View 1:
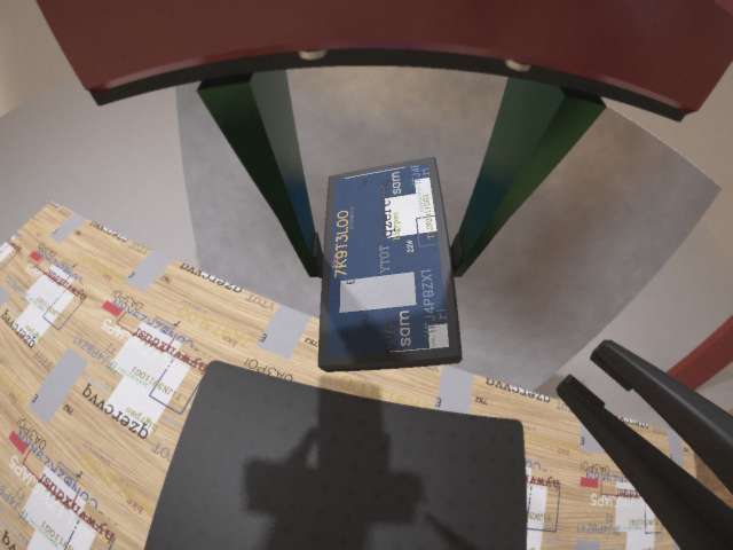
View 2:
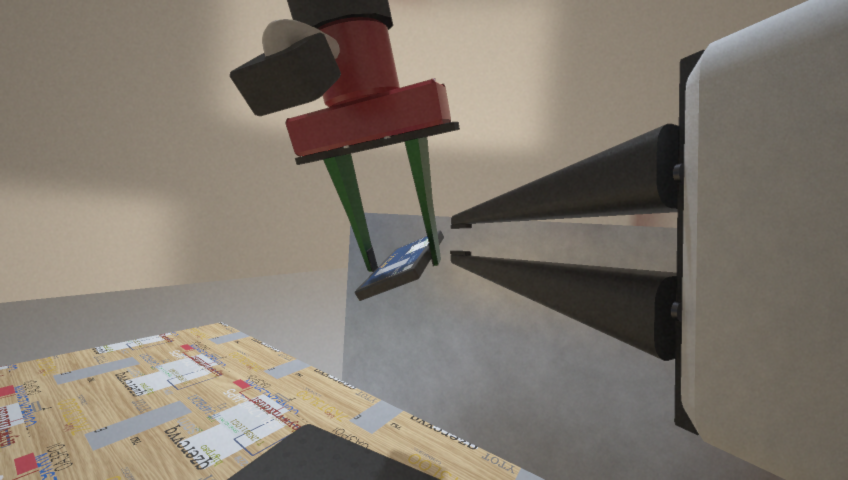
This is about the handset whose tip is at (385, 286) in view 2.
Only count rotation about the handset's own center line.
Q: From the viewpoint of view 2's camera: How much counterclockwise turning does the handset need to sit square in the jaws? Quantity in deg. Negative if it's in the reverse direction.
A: -16
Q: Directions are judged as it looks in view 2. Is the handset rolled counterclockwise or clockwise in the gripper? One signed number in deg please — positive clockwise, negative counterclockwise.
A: -16
